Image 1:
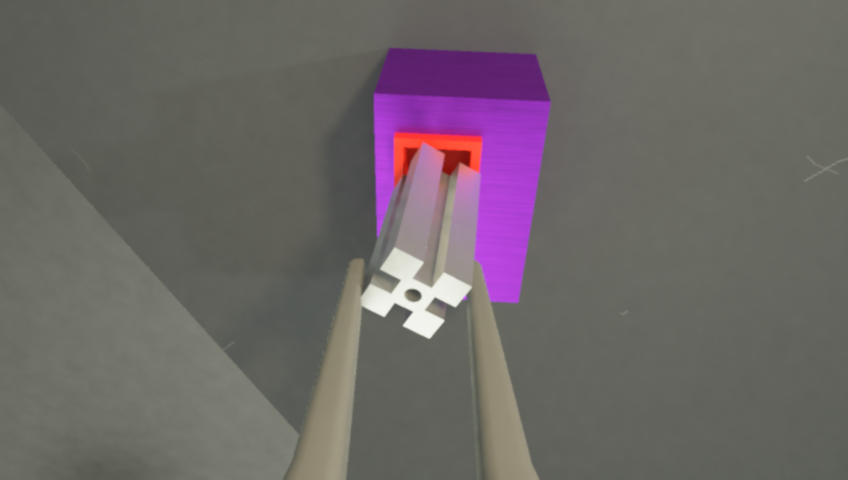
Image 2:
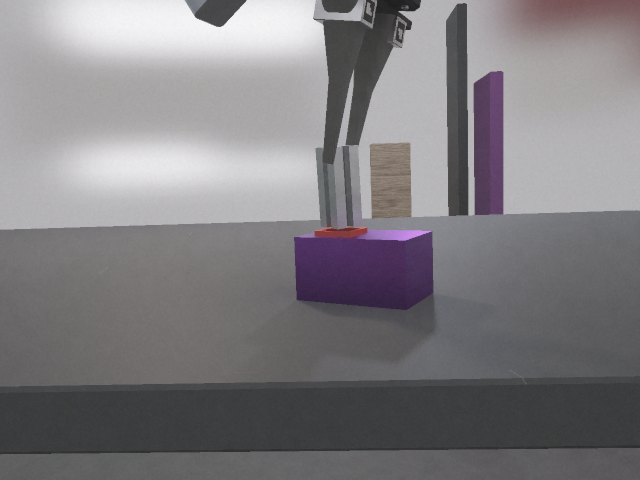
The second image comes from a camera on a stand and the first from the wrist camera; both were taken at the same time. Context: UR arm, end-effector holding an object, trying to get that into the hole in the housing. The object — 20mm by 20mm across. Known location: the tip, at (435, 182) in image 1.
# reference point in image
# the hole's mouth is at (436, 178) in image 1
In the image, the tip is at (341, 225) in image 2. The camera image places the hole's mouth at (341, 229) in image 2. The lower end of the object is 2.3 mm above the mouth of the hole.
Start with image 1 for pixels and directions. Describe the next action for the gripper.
Swing the object's back end 3 degrees right, pivoting on its tip. Twist it 27 degrees counterclockwise, as seen from its back end. Then slide it straight in.
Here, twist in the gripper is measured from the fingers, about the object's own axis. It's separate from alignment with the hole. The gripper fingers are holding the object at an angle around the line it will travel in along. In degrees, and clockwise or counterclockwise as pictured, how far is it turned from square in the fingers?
28 degrees, clockwise
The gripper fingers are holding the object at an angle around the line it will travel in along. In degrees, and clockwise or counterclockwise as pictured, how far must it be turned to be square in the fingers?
28 degrees, counterclockwise
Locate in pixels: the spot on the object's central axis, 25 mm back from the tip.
(426, 228)
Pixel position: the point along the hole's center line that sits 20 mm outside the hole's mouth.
(433, 213)
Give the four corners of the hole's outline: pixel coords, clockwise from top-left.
(403, 147), (471, 150), (466, 208), (402, 204)
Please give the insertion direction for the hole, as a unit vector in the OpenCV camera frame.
[0.06, -0.58, 0.81]
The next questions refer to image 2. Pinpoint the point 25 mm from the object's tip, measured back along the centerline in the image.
(339, 188)
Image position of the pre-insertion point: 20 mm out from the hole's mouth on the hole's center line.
(340, 199)
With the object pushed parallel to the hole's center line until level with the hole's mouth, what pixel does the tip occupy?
(341, 229)
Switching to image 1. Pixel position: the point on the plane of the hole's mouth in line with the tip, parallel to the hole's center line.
(436, 179)
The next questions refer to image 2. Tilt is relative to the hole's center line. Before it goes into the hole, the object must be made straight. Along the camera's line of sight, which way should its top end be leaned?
Away from the camera
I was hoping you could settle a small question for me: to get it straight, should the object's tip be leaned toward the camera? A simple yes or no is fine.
Yes
